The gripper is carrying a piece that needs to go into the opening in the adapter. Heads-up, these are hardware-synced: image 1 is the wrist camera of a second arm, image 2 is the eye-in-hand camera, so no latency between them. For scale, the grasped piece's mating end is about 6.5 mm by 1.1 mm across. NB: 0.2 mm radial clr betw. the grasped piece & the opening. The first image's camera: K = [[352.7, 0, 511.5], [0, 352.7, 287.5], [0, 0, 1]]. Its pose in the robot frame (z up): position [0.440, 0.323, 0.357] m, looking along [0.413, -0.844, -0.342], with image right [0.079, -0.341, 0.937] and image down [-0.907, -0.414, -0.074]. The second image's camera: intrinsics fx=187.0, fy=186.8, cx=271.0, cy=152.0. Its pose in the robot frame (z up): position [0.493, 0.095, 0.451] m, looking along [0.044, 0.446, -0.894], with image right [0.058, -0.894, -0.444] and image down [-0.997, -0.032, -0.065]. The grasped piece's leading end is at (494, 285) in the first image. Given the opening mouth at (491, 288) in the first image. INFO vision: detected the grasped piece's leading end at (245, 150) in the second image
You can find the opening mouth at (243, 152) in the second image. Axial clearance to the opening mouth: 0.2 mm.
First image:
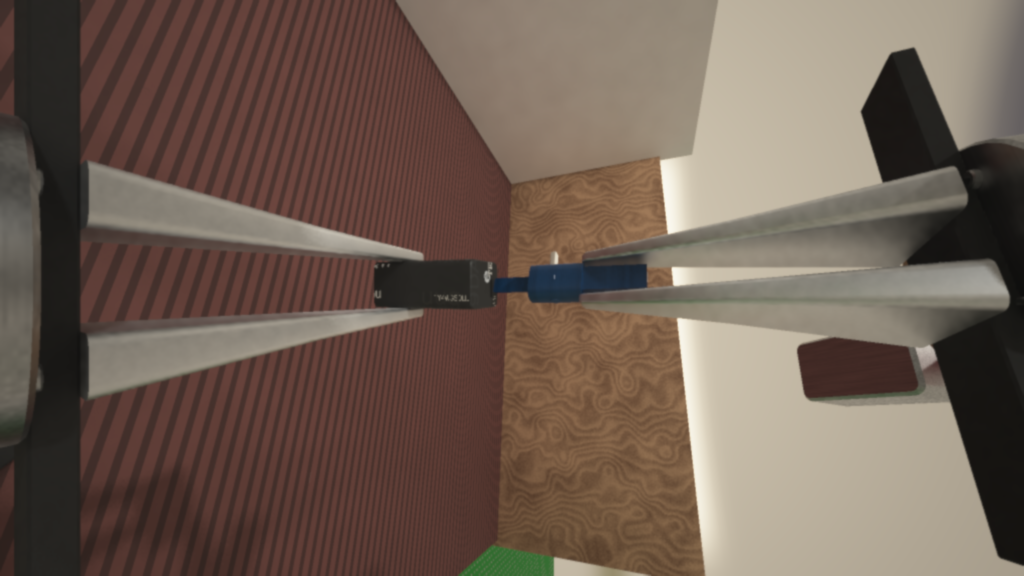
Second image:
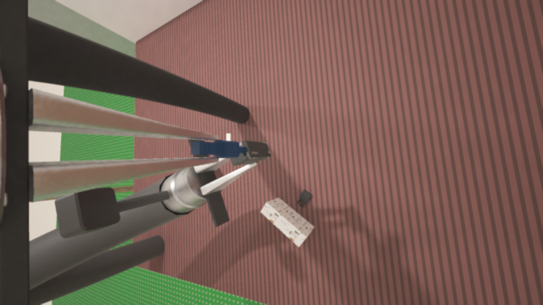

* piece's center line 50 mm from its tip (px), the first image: (616, 281)
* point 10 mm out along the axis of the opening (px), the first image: (513, 288)
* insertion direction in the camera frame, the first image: [-0.94, 0.00, 0.35]
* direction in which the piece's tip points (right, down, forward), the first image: [-0.93, 0.03, 0.37]
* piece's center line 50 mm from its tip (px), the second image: (206, 148)
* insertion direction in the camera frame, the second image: [0.42, -0.01, 0.91]
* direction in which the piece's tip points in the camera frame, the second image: [0.45, 0.01, 0.89]
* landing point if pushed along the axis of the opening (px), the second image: (245, 150)
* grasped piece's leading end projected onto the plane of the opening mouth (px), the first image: (494, 285)

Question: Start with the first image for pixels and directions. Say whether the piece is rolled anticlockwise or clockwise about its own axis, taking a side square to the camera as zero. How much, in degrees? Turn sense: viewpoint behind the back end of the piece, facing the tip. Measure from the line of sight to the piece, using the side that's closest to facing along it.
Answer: Can't tell exactly from this view: probably between 45 degrees clockwise and 14 degrees clockwise. I'd look again from closer, or from another side.

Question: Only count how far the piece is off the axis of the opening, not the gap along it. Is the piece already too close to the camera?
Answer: No

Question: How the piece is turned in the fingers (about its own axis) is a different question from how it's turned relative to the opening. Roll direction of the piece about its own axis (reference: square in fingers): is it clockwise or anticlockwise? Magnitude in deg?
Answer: Unclear from this view: somewhere between 24 degrees clockwise and 6 degrees anticlockwise. A closer look or another angle would help.

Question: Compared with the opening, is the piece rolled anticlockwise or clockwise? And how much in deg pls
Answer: Hard to tell from this view: somewhere between 33 degrees clockwise and 2 degrees clockwise. A closer look or another angle would help.

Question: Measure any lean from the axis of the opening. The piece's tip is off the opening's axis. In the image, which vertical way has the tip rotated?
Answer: Down

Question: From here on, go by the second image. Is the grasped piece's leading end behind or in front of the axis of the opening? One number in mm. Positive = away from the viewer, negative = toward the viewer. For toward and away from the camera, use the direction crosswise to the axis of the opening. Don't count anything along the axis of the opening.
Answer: -2.1
